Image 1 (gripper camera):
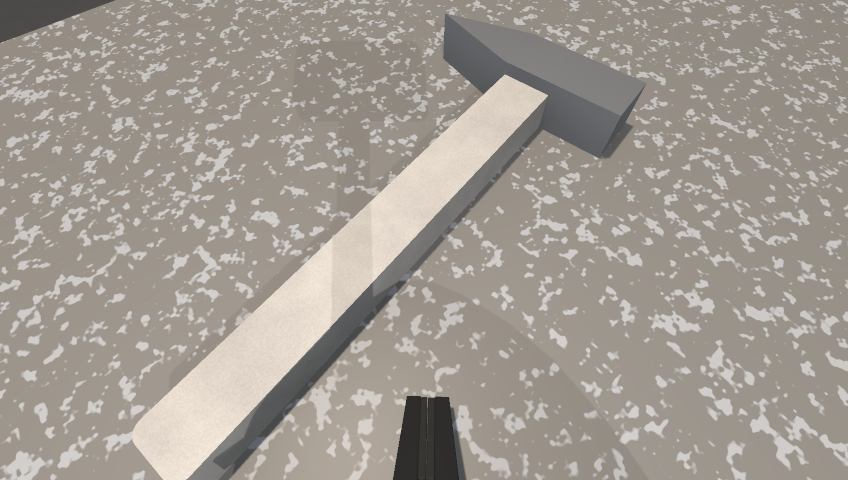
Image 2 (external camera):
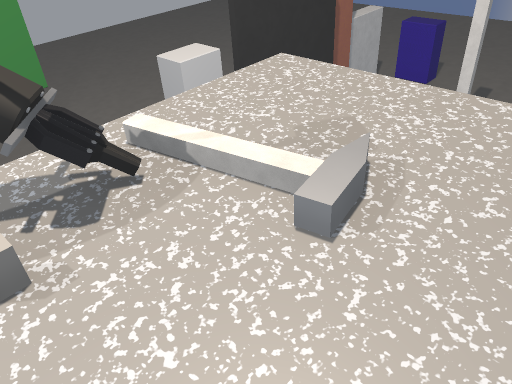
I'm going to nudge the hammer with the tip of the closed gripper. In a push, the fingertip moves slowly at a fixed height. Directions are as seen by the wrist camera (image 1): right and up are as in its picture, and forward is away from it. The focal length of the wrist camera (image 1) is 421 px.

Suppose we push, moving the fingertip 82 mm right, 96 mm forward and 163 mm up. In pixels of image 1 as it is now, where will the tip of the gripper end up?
(562, 76)

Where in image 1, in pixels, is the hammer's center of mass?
(529, 99)

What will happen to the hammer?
It slides, and turns counterclockwise by about 25° (seen from above).
